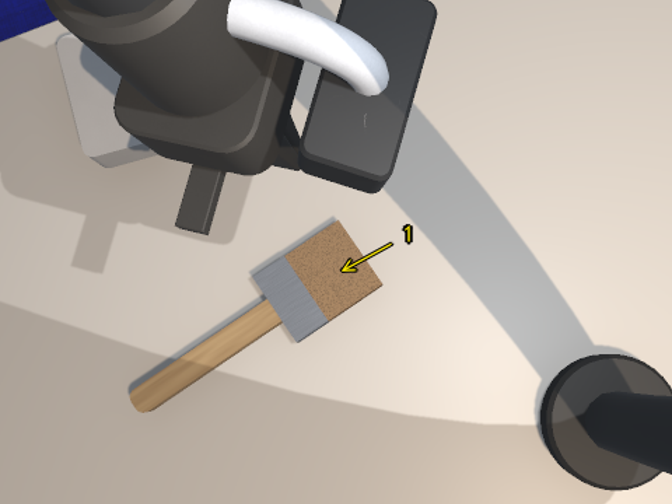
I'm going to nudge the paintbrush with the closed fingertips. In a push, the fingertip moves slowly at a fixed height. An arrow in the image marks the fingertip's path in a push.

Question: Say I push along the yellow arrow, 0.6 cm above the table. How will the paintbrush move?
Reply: It slides along with almost no turn.
